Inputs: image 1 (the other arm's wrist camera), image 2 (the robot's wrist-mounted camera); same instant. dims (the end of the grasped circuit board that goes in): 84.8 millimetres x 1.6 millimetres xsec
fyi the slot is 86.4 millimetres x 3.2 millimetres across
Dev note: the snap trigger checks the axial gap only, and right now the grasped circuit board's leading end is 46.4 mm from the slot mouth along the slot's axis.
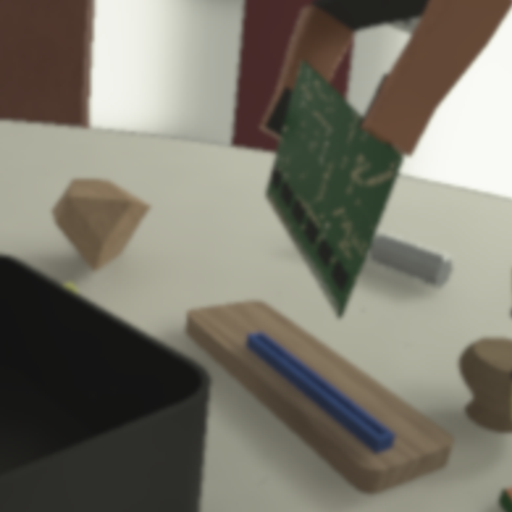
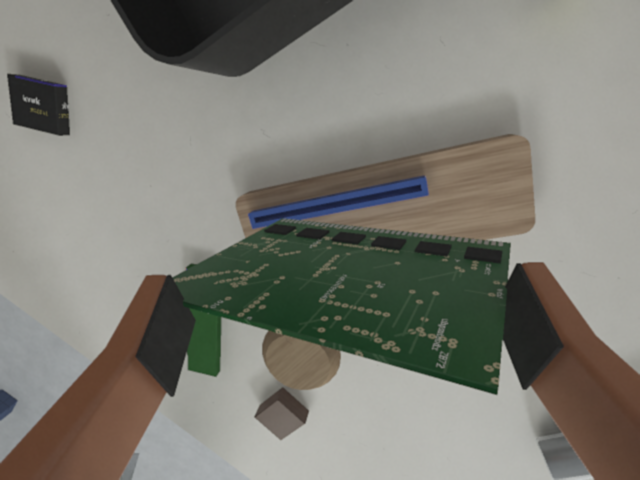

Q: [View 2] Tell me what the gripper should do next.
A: Swing the grasped circuit board's rear end 17° right and 3° up in the image, pivoting on its leading end. Roll it 11° counterclockwise, as seen from its rear end. Shift the grasped circuit board 24.8 mm left and 3.2 mm down in the image. Then push it straight in.
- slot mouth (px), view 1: [313, 379]
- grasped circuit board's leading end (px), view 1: [299, 250]
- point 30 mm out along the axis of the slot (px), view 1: [324, 311]
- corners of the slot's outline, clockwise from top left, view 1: [255, 336], [261, 335], [385, 432], [378, 434]
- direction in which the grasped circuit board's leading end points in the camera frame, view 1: [-0.20, 0.73, 0.65]
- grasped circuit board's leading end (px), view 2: [380, 230]
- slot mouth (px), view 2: [332, 205]
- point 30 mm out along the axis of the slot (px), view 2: [321, 222]
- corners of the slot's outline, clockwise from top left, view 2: [254, 217], [419, 184], [420, 191], [256, 223]
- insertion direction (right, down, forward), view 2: [0.19, -0.33, 0.92]
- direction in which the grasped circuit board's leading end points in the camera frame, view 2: [0.46, -0.34, 0.82]
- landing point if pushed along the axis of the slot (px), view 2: [383, 201]
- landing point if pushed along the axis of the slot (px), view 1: [285, 351]
